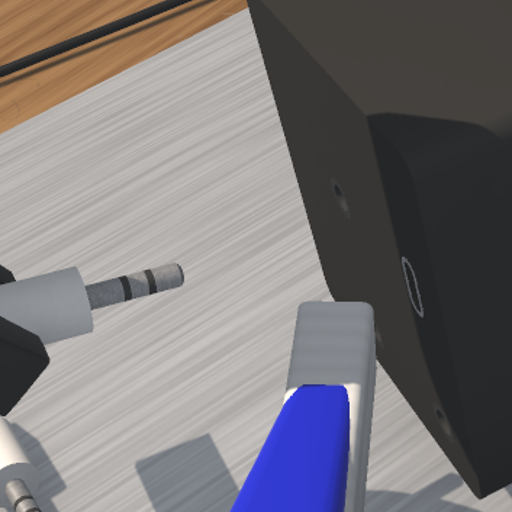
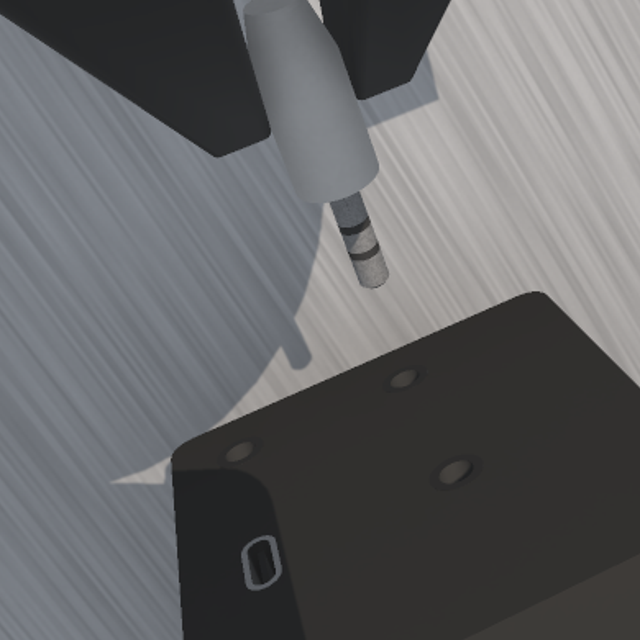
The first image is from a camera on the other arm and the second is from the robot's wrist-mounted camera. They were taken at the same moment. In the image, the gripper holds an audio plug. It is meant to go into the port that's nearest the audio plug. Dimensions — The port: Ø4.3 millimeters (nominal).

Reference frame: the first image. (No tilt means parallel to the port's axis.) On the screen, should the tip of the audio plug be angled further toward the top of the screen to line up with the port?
Yes
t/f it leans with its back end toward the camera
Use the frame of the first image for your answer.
true
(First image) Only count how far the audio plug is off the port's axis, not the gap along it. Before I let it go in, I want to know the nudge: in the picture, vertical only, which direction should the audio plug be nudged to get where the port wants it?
Up
